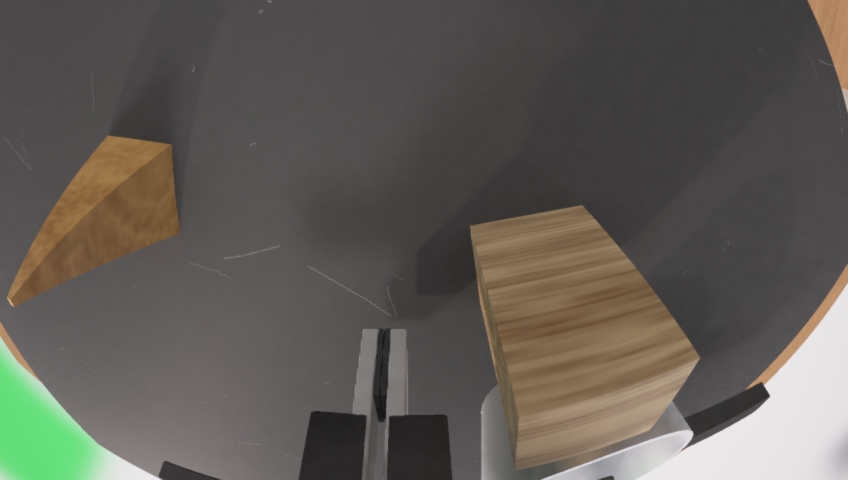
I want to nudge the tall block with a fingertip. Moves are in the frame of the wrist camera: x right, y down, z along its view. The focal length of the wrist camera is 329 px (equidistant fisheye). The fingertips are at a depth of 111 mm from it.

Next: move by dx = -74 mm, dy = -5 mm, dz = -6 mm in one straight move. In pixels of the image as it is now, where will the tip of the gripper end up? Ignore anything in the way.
[198, 320]

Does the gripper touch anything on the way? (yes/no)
no
